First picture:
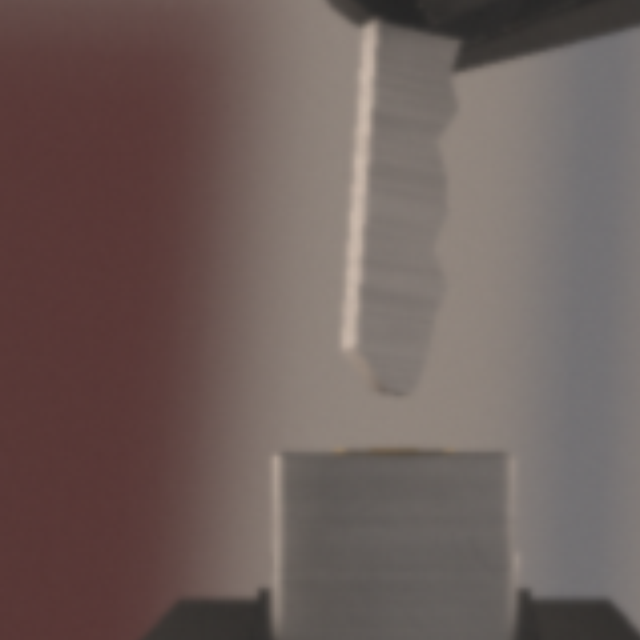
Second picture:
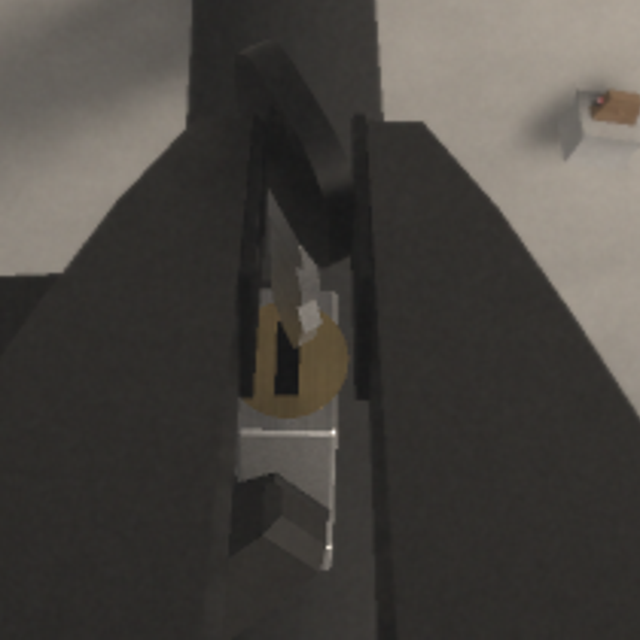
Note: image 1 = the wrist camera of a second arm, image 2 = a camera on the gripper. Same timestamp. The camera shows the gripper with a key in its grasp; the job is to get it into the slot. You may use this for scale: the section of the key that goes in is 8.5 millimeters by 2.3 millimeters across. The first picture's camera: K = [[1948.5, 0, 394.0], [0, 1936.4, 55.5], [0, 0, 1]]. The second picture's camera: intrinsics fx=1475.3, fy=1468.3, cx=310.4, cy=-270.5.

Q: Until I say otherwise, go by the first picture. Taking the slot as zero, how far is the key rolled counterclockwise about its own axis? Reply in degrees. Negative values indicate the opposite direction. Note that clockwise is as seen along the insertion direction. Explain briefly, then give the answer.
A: Across its tip, its midline runs from (379, 390) to (407, 394)
Matched to the slot, that would run from (377, 391) to (409, 393)
So it's rolled about 29° counterclockwise
=> 29
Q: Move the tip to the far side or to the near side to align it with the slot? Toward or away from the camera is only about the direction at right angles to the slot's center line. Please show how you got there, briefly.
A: The first picture: tip at (393, 392), slot at (394, 459)
The second picture: tip at (297, 334), slot at (287, 358)
Let g be the gap along the axis, d the offset away from the first picture's camera, and s the offset to the right in the first picture
s ≈ -0.1 mm
In the first picture it looks 5.2 mm out along the axis: 0.99 g - 0.11 d = 5.2
In the second picture it looks 1.2 mm across the axis (right is positive): 1.0 d - 0.03 s = 1.2
Solving: g = 5.4 mm, d = 1.2 mm
=> near side
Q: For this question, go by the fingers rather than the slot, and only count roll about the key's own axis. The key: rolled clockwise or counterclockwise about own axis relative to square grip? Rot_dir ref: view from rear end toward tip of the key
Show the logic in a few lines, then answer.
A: Across its tip, its midline runs from (379, 390) to (407, 394)
Square in the fingers, that would run from (377, 391) to (409, 393)
So it's rolled about 29° counterclockwise
=> counterclockwise
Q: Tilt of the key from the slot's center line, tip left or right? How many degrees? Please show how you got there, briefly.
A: Tip at (393, 392)
30 mm back along its center line: (415, 33)
If it were straight, that would be at (393, 33)
The difference has a component of 21.9 px right
At about 11.99 px/mm, that's 21.9 / 11.99 = 1.8 mm
Its rear end leans asin(1.8 / 30) = 3° that way, so its tip points left
=> left, 3°
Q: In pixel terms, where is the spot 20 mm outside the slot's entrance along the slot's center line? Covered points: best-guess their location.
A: (394, 208)
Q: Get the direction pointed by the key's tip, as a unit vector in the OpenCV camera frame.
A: [-0.06, 0.95, -0.30]
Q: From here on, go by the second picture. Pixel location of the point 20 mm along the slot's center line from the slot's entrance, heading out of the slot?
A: (287, 268)
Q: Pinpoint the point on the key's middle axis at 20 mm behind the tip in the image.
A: (296, 251)
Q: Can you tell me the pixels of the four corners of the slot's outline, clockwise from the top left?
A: (276, 321), (300, 322), (298, 395), (274, 395)
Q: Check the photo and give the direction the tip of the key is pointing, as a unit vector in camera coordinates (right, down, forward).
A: [0.00, 0.73, 0.68]
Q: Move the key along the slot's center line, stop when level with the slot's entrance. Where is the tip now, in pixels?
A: (297, 357)
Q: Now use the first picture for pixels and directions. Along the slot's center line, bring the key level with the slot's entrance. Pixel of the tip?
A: (393, 461)
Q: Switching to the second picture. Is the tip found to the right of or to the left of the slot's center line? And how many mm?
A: right, 1.2 mm
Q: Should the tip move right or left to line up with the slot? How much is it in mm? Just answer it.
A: left, 1.2 mm
